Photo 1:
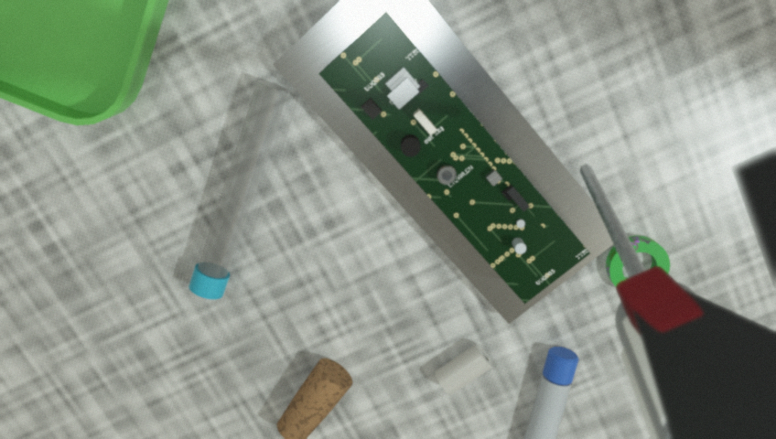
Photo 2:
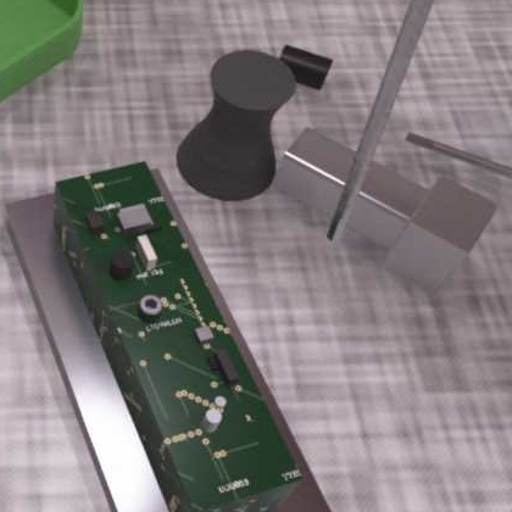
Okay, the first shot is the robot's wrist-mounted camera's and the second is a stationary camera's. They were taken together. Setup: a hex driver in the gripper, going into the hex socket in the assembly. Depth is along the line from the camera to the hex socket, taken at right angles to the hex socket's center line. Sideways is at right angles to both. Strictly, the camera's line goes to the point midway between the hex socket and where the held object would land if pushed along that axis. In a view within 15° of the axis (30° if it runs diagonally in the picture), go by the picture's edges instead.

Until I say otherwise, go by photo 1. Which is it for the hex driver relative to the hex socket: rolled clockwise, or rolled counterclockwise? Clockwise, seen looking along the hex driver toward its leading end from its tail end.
Clockwise

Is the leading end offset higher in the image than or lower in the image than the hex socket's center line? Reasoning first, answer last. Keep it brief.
Leading end at (585, 169), hex socket at (446, 175)
Gap along the axis ≈ 40.3 mm
Pushed straight in, it lands at (555, 143)
Its miss has a component of 31.9 px toward the top of the picture
Scale that way ≈ 2.72 px/mm
Offset = 31.9 / 2.72 = 11.7 mm
So: Higher

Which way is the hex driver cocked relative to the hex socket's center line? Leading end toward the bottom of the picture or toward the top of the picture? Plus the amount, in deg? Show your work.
Leading end at (585, 169)
50 mm back along its center line: (618, 236)
If it were straight, that would be at (643, 217)
The difference has a component of 19.6 px toward the bottom of the picture
At about 4.05 px/mm, that's 19.6 / 4.05 = 4.8 mm
Its tail end leans asin(4.8 / 50) = 6° that way, so its leading end points toward the top of the picture
So: 6° up

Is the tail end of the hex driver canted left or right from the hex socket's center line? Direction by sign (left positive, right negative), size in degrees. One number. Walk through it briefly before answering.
Leading end at (585, 169)
50 mm back along its center line: (618, 236)
If it were straight, that would be at (643, 217)
The difference has a component of 21.5 px left
At about 4.23 px/mm, that's 21.5 / 4.23 = 5.1 mm
Its tail end leans asin(5.1 / 50) = 6° that way, so its leading end points right
So: +6
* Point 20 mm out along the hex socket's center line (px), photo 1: (451, 189)
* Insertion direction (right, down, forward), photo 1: [0.00, -0.30, 0.96]
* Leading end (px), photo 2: (333, 236)
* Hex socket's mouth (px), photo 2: (151, 304)
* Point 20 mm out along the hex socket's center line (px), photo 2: (161, 265)
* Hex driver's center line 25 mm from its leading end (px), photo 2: (357, 174)
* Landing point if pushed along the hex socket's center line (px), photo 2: (287, 319)
